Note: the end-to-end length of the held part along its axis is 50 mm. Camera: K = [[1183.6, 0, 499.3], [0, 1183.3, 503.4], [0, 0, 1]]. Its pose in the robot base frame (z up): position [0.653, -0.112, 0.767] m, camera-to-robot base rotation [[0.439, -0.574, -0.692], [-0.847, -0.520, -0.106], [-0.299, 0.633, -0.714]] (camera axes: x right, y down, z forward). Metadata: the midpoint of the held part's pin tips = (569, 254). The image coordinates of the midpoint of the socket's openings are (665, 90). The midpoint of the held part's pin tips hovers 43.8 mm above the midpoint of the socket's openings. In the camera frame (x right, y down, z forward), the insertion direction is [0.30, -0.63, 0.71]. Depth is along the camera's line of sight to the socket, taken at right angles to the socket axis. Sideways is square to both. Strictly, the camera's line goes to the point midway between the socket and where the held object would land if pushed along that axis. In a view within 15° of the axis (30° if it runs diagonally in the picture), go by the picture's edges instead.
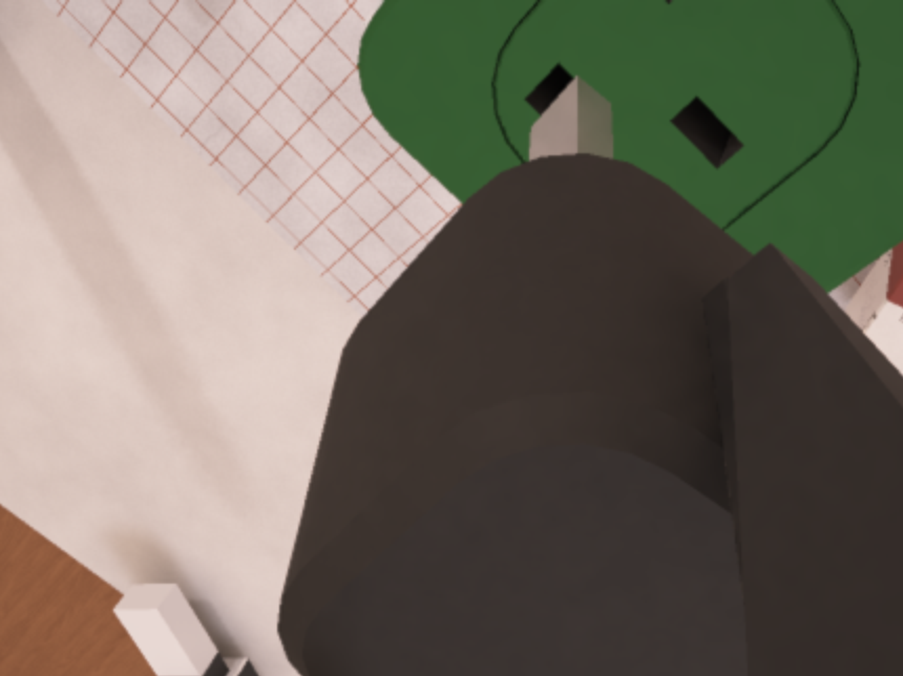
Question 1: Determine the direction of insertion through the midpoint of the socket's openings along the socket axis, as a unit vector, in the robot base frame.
[0.00, 0.00, -1.00]
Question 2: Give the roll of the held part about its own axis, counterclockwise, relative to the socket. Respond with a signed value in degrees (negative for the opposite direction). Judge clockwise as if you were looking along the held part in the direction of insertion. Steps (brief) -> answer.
Across its leading end, its midline runs from (477, 185) to (654, 318)
Matched to the socket, that would run from (478, 184) to (653, 319)
So it's rolled about 1° counterclockwise
Final answer: 1
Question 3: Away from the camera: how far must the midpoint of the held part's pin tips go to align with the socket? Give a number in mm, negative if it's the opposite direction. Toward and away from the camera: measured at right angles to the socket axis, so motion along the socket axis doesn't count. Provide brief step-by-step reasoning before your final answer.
Leading end at (569, 254), socket at (665, 90)
Gap along the axis ≈ 43.8 mm
Pushed straight in, it lands at (660, 85)
Its miss has a component of 1.8 px closer to the camera
Scale that way ≈ 7.84 px/mm
Offset = 1.8 / 7.84 = 0.2 mm
Final answer: 0.2
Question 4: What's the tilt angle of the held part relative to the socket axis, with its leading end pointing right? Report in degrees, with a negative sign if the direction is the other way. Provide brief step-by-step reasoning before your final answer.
Leading end at (569, 254)
50 mm back along its center line: (565, 649)
If it were straight, that would be at (380, 609)
The difference has a component of 180.4 px right
At about 14.75 px/mm, that's 180.4 / 14.75 = 12.2 mm
Its rear end leans asin(12.2 / 50) = 14° that way, so its leading end points left
Final answer: -14
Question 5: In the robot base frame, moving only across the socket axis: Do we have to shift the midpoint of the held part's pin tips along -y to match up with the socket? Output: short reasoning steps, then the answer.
Move right ≈ 0.9 mm, along [0.09, -1.00, 0.00]
Move farther from the camera ≈ 0.2 mm, along [-1.00, -0.09, 0.00]
y: 0.9 × -1.0 + 0.2 × -0.09 = -0.9 mm
Final answer: Yes
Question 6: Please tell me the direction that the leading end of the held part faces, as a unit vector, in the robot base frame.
[-0.09, 0.24, -0.97]
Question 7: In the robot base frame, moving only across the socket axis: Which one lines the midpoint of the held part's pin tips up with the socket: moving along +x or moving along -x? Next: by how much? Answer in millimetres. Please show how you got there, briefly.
Move right ≈ 0.9 mm, along [0.09, -1.00, 0.00]
Move farther from the camera ≈ 0.2 mm, along [-1.00, -0.09, 0.00]
x: 0.9 × 0.09 + 0.2 × -1.0 = -0.1 mm
Final answer: -x, 0.1 mm
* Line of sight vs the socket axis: 24 deg
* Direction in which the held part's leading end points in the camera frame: [0.05, -0.68, 0.73]
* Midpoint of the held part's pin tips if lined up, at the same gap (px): (577, 261)
